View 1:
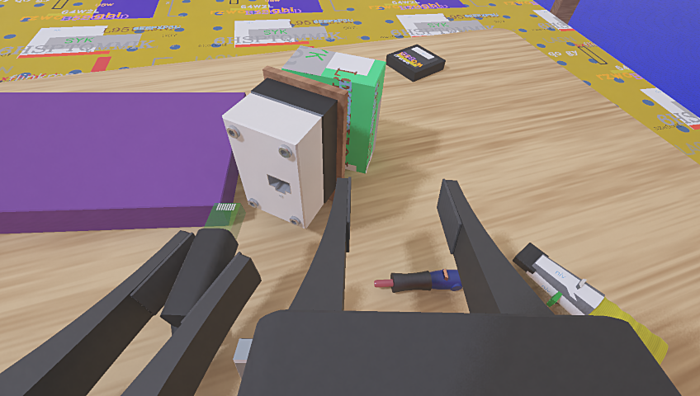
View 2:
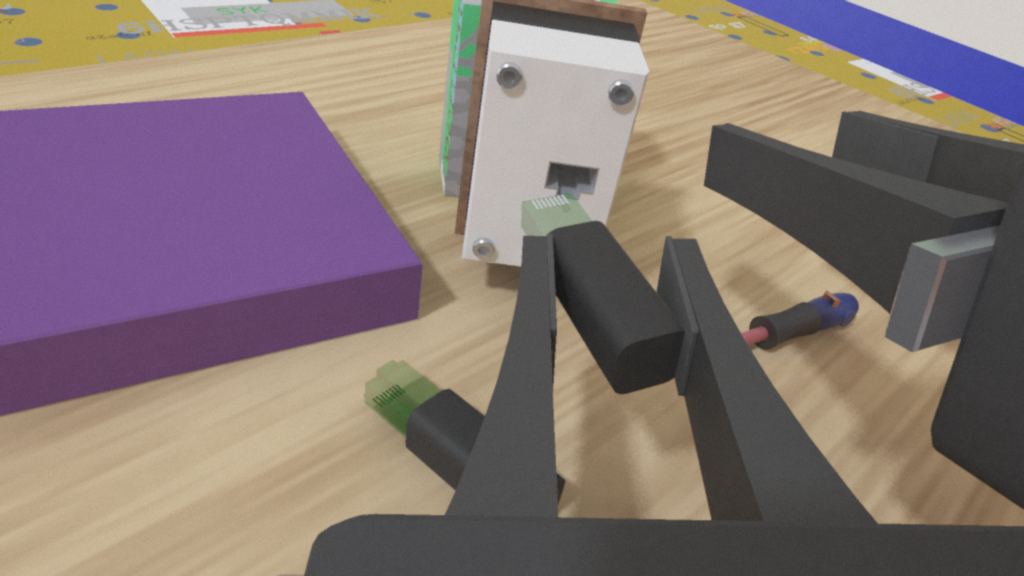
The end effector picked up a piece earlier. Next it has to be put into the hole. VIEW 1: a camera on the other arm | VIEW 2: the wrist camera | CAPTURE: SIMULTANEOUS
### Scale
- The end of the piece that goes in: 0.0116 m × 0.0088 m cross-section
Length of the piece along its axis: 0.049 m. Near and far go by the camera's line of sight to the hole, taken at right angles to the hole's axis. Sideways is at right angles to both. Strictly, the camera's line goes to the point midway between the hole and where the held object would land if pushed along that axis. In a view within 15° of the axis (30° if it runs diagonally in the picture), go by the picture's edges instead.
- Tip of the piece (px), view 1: (230, 207)
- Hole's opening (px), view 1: (279, 184)
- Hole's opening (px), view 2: (571, 178)
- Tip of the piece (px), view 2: (545, 209)
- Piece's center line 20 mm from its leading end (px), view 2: (582, 262)
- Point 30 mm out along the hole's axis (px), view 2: (578, 244)
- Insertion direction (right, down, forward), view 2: [0.01, -0.60, 0.80]
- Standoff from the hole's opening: 24 mm
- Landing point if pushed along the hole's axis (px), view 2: (543, 158)
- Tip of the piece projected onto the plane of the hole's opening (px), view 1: (263, 172)
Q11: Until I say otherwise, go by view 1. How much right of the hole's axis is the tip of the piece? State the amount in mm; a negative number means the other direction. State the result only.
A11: -9
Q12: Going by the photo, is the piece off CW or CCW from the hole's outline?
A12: It's off 8° CCW.
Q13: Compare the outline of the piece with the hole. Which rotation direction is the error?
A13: Counterclockwise
